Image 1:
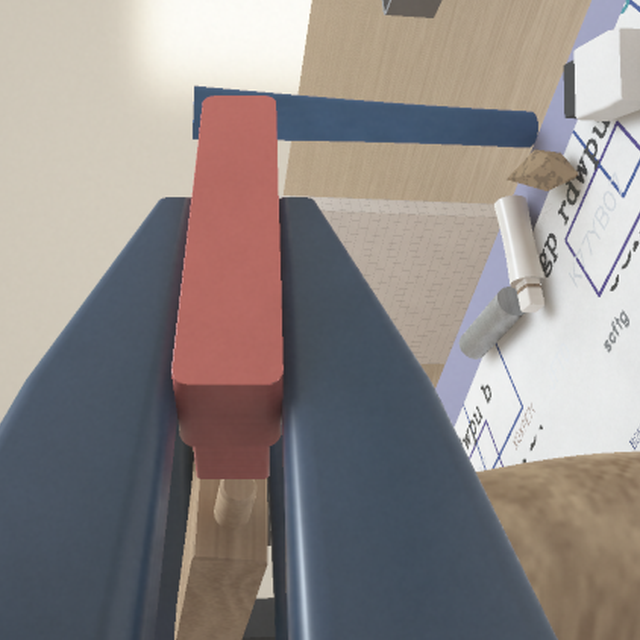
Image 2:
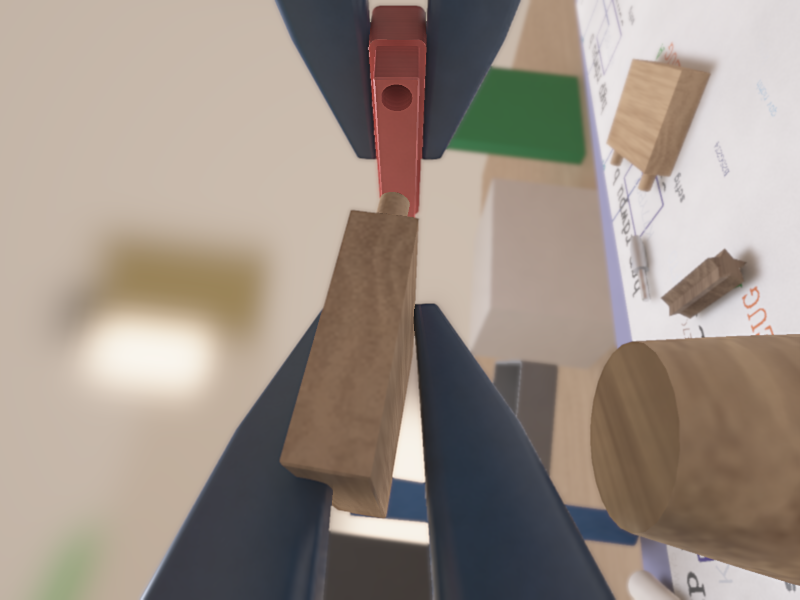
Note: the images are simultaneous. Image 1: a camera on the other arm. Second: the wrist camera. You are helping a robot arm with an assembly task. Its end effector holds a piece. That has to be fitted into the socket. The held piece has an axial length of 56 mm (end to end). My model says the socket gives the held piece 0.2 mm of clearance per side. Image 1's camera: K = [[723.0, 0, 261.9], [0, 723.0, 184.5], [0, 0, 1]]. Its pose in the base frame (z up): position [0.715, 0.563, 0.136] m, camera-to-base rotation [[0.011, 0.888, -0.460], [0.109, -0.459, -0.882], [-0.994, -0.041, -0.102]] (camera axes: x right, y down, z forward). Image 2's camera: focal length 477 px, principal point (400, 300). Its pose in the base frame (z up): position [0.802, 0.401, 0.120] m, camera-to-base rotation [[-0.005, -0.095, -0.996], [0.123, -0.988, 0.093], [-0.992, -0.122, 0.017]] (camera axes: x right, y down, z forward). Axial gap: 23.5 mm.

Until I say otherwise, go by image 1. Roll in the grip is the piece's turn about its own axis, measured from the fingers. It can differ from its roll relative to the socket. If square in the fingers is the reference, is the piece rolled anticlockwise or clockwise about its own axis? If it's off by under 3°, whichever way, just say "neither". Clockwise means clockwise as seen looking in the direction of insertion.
neither
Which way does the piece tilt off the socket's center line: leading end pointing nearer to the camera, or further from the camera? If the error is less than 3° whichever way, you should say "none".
none
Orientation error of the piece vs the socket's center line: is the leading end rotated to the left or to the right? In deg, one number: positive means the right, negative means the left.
9
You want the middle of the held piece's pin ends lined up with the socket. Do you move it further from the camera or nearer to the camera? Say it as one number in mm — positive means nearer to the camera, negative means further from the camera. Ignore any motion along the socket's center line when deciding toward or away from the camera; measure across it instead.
6.7
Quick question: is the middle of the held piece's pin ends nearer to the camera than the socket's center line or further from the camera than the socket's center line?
further
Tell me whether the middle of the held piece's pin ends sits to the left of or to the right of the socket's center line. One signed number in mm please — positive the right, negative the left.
0.4
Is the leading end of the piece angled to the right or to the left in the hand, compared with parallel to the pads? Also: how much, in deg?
right, 11°
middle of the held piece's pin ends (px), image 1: (241, 368)
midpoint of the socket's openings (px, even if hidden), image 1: (238, 316)
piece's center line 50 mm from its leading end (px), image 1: (214, 497)
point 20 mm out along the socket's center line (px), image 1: (240, 387)
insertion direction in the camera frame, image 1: [0.00, -0.77, -0.64]
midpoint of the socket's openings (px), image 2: (398, 174)
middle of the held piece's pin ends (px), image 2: (396, 263)
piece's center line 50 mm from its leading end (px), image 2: (354, 466)
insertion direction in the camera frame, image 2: [0.02, -0.88, 0.48]
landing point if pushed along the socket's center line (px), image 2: (398, 192)
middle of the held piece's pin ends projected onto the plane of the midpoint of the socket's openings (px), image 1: (239, 286)
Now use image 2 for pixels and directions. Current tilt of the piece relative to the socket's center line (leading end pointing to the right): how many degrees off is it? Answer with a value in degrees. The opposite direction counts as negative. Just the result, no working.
9
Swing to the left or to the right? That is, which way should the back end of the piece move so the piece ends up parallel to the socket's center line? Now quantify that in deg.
right, 9°
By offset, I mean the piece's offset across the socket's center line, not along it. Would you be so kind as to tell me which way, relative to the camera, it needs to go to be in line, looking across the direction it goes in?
Toward the camera
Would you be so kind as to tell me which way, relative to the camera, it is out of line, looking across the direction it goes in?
Away from the camera
